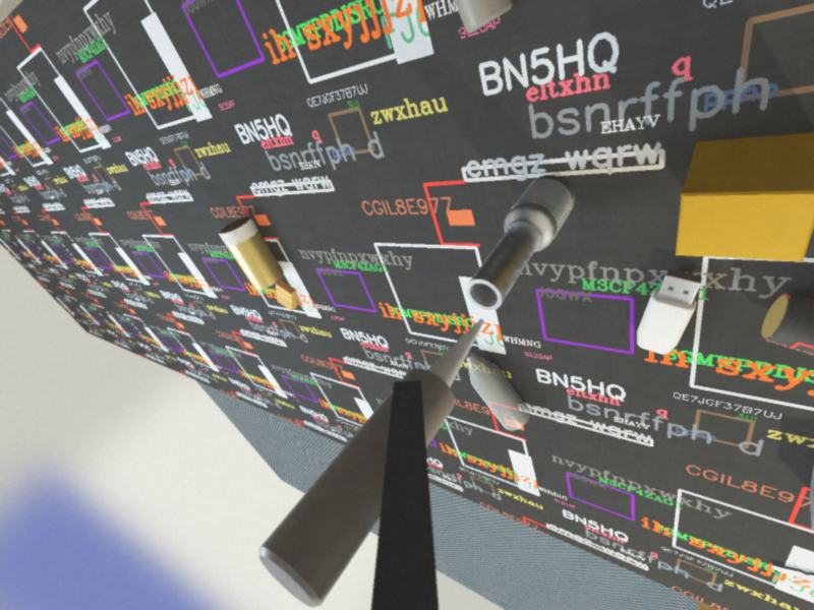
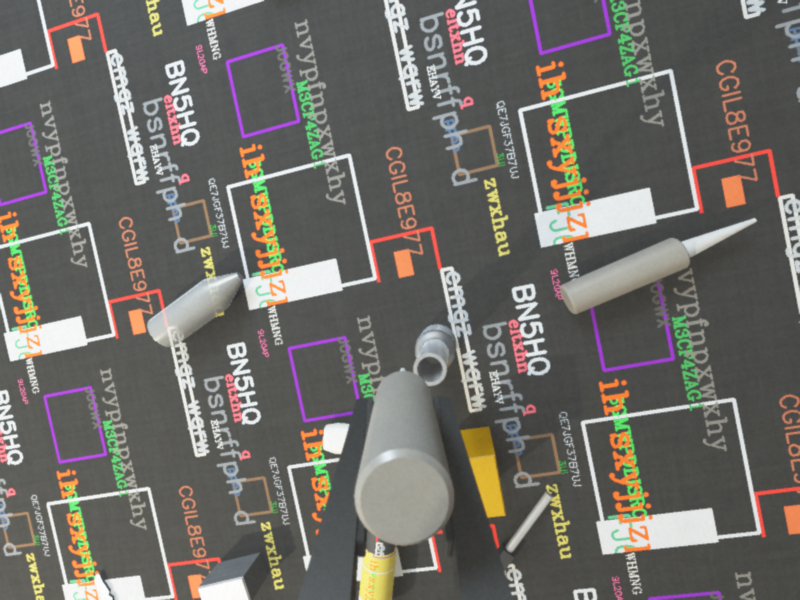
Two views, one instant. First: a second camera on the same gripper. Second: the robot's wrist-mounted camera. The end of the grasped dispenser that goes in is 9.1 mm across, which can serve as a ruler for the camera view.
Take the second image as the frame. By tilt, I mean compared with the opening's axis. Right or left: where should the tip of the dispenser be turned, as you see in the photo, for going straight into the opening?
right
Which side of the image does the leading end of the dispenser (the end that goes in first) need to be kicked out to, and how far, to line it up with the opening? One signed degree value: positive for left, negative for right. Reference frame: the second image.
-8°
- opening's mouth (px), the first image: (483, 295)
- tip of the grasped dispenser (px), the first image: (481, 320)
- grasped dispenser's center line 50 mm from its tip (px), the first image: (403, 424)
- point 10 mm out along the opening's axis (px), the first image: (470, 314)
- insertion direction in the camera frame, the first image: [0.52, -0.62, 0.59]
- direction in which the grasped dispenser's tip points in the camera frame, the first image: [0.53, -0.52, 0.67]
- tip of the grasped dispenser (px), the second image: (403, 370)
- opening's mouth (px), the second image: (429, 369)
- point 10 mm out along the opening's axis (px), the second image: (428, 375)
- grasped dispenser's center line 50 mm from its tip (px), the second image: (403, 412)
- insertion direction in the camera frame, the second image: [0.14, -0.05, 0.99]
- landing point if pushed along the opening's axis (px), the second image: (403, 369)
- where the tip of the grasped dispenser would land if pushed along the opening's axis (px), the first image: (484, 317)
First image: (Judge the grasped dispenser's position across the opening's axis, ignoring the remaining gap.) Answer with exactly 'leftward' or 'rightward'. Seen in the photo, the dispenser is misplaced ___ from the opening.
rightward
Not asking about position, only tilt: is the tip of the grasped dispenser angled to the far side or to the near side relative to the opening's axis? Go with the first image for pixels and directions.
far side
